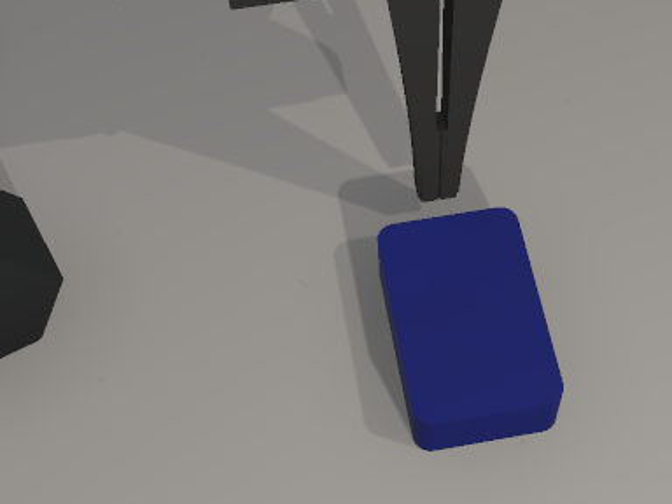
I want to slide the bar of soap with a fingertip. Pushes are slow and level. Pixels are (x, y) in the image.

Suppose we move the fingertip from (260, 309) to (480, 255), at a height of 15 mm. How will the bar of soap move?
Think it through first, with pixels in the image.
In the image, it goes mostly right.
The center of mass is at (466, 326).
The push's line passes above the center of mass.
Pushing right, above the center of mass, turns it clockwise.
Answer: It slides, and turns clockwise by about 45° (seen from above).
